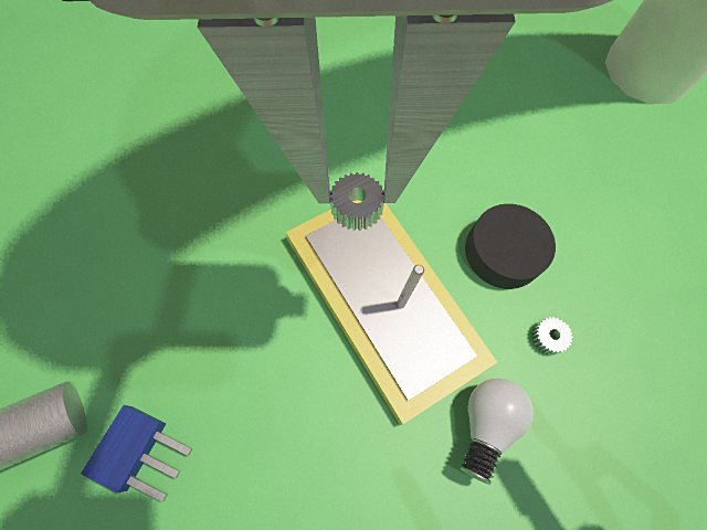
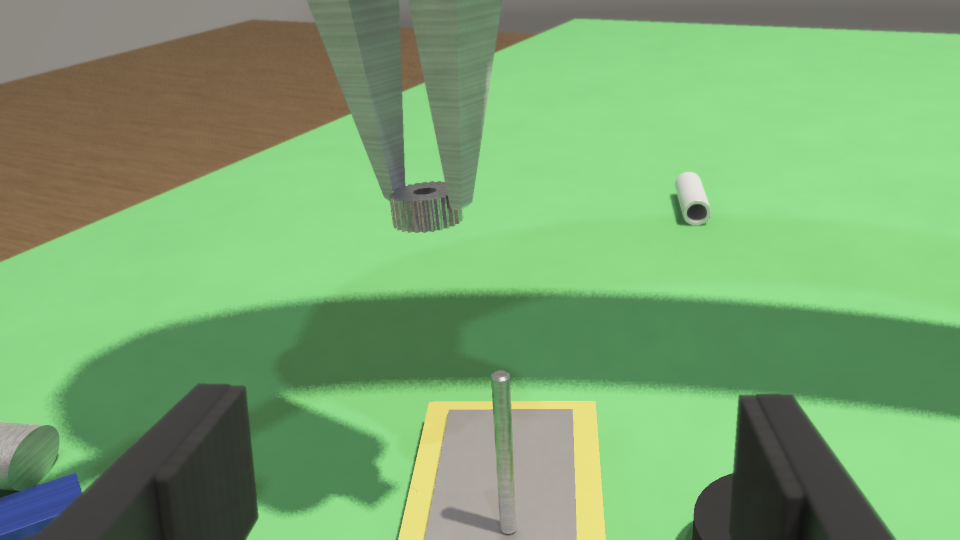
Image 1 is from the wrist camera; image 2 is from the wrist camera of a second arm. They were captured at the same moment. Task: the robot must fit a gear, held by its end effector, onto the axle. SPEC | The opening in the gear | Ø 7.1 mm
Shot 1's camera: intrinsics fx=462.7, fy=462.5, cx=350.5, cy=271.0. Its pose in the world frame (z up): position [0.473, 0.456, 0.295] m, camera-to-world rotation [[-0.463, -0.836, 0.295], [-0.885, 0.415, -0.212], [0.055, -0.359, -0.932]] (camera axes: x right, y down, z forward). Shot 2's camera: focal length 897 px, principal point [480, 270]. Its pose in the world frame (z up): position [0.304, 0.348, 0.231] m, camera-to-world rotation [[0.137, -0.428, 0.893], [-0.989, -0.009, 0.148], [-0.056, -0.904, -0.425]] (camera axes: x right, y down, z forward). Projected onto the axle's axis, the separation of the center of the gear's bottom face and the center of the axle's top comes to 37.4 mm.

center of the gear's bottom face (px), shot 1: [357, 207]
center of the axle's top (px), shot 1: [419, 269]
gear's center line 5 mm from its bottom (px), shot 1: [357, 201]
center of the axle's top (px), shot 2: [500, 374]
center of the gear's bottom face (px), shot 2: [428, 221]
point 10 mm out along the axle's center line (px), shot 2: [498, 343]
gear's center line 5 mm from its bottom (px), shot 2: [426, 205]
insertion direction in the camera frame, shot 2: [0.06, 0.90, 0.42]
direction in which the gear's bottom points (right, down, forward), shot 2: [0.09, 0.93, 0.36]
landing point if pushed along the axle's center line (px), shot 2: [437, 330]
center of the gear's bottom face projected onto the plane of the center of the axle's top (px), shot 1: [351, 245]
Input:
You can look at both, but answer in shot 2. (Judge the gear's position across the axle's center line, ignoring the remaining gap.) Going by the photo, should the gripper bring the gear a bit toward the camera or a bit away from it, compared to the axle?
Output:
A bit toward the camera, 28.7 mm.
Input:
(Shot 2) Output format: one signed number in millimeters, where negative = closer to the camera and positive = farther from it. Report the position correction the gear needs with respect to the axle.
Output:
-28.7
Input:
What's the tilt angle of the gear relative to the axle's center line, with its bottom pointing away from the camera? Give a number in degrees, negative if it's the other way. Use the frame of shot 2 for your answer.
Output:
-4.2
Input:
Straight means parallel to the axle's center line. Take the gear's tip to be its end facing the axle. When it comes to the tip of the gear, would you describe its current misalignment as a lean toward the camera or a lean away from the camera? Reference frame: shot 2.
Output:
Toward
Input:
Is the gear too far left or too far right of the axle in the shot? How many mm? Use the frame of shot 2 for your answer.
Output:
Left, 18.0 mm
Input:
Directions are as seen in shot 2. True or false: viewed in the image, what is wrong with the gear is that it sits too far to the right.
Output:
False
